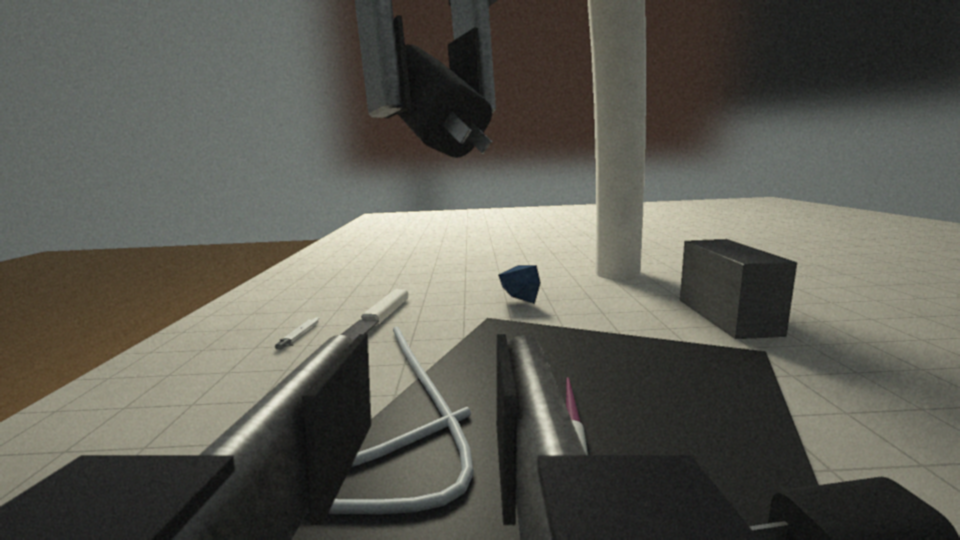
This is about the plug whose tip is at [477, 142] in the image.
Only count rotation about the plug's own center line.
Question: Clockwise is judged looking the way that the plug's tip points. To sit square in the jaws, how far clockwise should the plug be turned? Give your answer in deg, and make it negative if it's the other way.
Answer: 23

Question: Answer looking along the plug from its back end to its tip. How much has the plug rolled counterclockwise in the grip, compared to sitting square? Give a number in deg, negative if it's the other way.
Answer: 23

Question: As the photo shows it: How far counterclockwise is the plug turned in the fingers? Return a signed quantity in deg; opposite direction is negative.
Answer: -23

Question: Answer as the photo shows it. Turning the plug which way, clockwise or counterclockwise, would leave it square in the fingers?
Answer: counterclockwise
